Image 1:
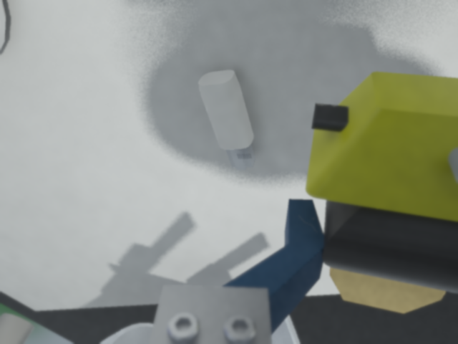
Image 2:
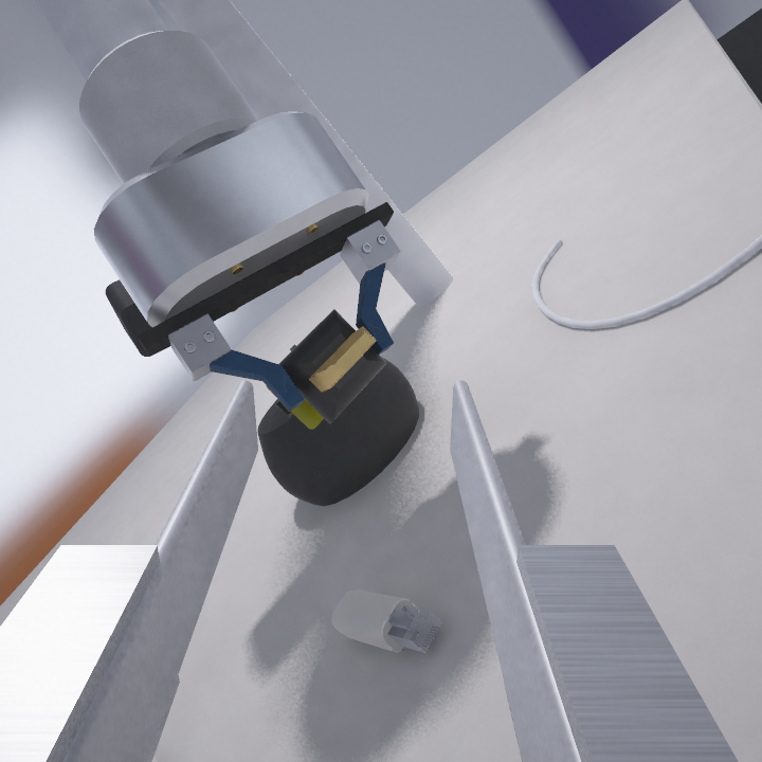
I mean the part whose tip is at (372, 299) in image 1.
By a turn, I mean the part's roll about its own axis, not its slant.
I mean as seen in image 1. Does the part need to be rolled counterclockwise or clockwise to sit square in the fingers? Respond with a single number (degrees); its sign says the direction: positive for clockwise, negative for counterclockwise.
-13.5
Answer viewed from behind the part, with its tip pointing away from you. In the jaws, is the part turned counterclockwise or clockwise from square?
Clockwise
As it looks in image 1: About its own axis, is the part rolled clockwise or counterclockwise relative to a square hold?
Clockwise
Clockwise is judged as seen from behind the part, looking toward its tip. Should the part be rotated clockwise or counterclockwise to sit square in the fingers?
Counterclockwise
